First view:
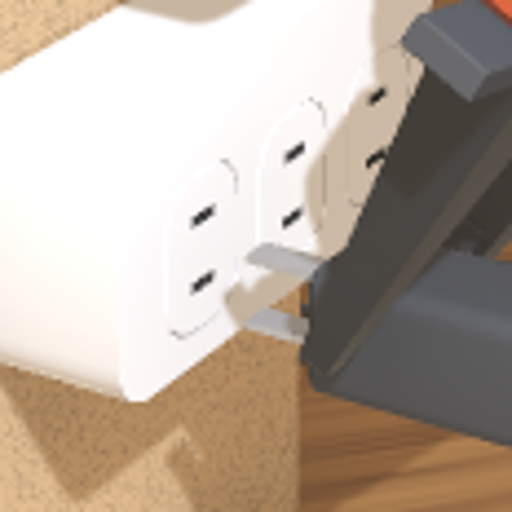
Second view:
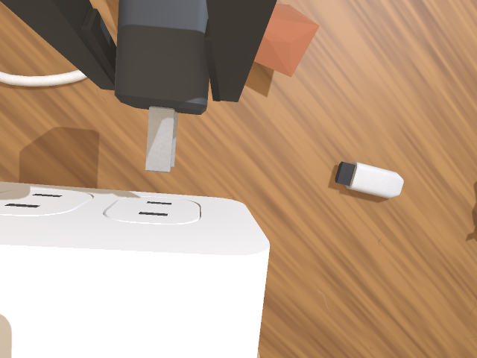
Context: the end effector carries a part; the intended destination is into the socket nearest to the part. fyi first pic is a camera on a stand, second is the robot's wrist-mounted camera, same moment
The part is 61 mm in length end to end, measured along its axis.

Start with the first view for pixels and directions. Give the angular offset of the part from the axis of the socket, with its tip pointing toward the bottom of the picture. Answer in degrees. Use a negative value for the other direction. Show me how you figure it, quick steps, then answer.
Tip at [253, 284]
30 mm back along its center line: [405, 326]
If it were straight, that would be at [405, 326]
The difference has a component of 0.0 px toward the bottom of the picture
At about 5.91 px/mm, that's 0.0 / 5.91 = 0.0 mm
Its back end leans asin(0.0 / 30) = 0° that way
So: 0

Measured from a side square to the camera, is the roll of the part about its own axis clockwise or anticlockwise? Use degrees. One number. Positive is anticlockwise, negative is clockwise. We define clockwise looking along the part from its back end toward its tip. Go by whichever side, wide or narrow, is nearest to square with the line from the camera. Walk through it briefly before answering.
Across its tip, its midline runs from [253, 321] to [253, 247]
Square to the camera, that would run from [242, 324] to [264, 245]
So it's rolled about 30° anticlockwise
So: 30

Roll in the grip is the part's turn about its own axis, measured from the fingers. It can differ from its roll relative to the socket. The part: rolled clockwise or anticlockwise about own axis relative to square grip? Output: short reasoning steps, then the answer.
Across its tip, its midline runs from [253, 321] to [253, 247]
Square in the fingers, that would run from [249, 323] to [257, 245]
So it's rolled about 10° anticlockwise
So: Anticlockwise

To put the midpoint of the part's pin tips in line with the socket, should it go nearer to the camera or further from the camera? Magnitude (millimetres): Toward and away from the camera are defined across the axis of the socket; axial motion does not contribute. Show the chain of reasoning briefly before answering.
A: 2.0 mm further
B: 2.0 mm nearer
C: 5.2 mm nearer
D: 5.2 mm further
The first view: tip at [253, 284], socket at [202, 249]
The second view: tip at [160, 169], socket at [156, 208]
Let g be the gap along the axis, d the offset away from the first view's camera, and s the offset downward in the first view
s ≈ 3.5 mm
In the first view it looks 10.1 mm out along the axis: 0.88 g + 0.48 d = 10.1
In the second view it looks 0.5 mm across the axis (right is positive): -0.8 d + 0.6 s = 0.5
Solving: g = 10.4 mm, d = 2.0 mm
So: B

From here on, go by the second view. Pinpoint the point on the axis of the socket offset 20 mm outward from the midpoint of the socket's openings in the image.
[161, 135]

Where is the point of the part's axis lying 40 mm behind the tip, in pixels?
[170, 21]

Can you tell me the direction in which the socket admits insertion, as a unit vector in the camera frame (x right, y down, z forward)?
[-0.10, 0.99, 0.13]

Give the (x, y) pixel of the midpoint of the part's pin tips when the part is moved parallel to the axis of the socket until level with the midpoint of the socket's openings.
[158, 204]

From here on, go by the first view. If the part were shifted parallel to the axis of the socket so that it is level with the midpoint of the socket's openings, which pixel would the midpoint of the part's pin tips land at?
[202, 270]
